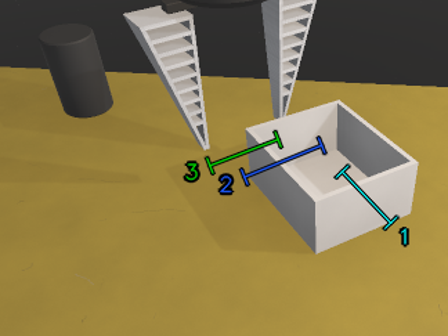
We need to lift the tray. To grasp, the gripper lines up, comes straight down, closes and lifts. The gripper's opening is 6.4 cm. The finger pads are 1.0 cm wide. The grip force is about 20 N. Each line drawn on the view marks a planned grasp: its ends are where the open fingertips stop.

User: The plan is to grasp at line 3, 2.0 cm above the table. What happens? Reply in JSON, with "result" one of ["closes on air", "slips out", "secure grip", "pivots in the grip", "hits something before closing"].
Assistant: {"result": "closes on air"}
